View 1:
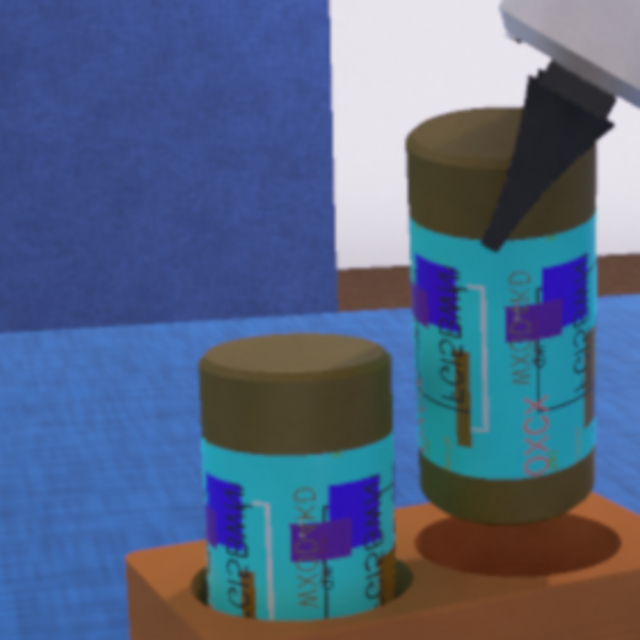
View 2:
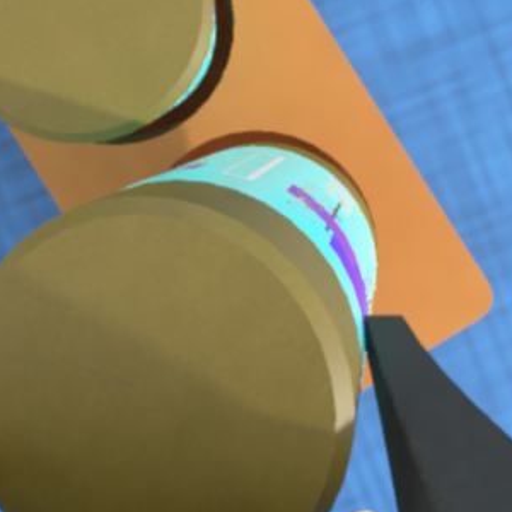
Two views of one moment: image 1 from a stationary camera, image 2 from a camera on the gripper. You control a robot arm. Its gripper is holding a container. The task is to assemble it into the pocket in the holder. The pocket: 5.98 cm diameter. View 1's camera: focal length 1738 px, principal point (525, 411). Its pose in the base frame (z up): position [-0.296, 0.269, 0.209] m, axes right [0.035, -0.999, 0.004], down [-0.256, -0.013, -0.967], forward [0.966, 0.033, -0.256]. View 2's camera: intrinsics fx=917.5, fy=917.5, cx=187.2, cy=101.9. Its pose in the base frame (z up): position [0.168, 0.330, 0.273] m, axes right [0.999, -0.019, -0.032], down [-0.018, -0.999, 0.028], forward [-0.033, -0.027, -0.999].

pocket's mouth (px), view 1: (517, 540)
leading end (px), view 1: (507, 485)
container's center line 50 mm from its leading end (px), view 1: (504, 324)
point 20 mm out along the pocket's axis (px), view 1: (517, 474)
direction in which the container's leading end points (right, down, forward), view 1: [0.01, 0.90, 0.44]
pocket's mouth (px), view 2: (256, 250)
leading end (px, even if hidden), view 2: (267, 250)
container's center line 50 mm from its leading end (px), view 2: (226, 300)
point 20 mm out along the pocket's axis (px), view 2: (260, 266)
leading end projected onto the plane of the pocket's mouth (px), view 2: (263, 237)
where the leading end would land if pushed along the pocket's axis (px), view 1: (507, 538)
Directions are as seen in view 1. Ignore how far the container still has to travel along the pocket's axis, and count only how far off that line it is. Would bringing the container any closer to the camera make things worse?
No
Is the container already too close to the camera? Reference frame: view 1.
No
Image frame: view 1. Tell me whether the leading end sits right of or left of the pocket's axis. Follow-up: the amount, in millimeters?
left, 3 mm
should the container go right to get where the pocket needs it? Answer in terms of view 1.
yes
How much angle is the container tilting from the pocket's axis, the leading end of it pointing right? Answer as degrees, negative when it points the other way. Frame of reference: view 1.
1
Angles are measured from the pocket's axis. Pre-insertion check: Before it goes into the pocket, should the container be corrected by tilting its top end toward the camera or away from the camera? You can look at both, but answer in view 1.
Its top end should be tilted 11° away from the camera.
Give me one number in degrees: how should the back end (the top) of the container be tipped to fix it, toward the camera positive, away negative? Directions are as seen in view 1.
-11°
